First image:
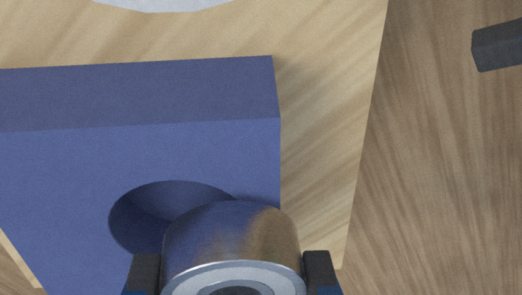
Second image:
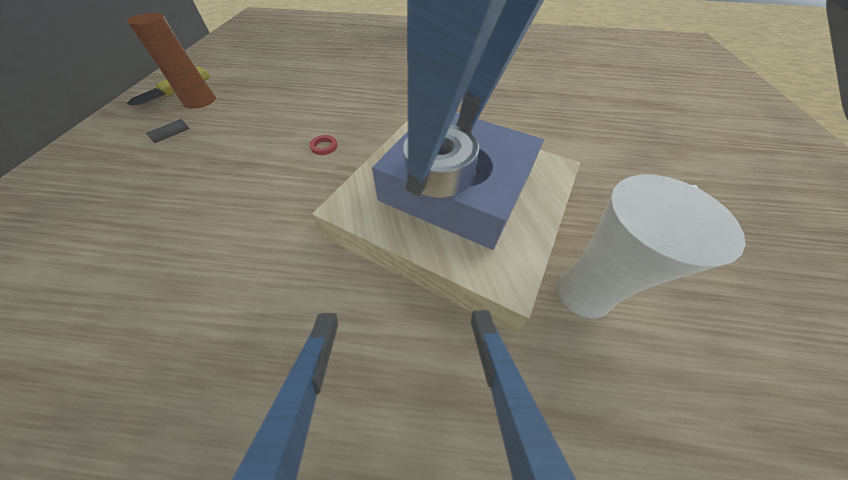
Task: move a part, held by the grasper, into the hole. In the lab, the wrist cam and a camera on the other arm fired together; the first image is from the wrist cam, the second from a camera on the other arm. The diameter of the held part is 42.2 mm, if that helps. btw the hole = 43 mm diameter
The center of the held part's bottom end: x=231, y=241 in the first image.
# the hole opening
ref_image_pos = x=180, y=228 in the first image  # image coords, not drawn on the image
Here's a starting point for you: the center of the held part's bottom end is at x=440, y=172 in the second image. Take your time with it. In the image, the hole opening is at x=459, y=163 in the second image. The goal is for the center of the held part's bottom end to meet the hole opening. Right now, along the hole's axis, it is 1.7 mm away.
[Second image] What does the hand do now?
Swing the part's rear end 4 degrees right, pivoting on its leading end. Shift the part 0.0109 m right and 0.0120 m farther from the camera. Then slide it straight in.
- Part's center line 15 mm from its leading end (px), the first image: x=233, y=286
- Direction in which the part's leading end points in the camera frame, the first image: [-0.09, -0.70, 0.71]
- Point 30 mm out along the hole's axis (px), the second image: x=465, y=119
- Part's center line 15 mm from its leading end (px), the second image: x=440, y=151
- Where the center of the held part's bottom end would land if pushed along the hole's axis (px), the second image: x=440, y=174
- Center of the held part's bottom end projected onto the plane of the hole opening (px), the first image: x=231, y=237
